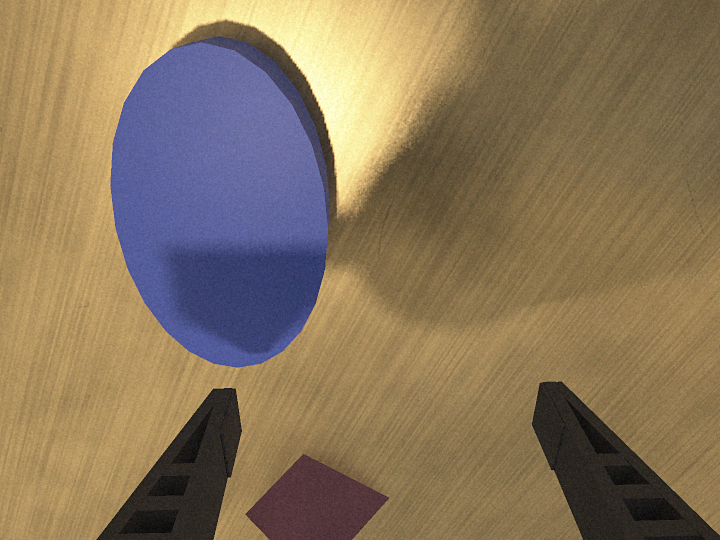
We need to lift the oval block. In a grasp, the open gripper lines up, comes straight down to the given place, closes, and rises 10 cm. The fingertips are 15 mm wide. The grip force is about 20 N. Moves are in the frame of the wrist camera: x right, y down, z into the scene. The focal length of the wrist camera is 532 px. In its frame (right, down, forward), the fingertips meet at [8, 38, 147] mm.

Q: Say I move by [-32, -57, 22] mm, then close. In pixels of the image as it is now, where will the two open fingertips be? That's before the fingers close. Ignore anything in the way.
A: [152, 209] and [411, 206]

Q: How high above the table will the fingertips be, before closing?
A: 5 mm

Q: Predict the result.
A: A finger hits the oval block on the way in.

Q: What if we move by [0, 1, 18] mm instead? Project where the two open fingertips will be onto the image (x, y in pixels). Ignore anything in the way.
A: [251, 398] and [515, 393]

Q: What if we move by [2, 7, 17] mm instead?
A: [257, 419] and [523, 414]

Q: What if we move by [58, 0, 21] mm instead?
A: [439, 392] and [697, 387]
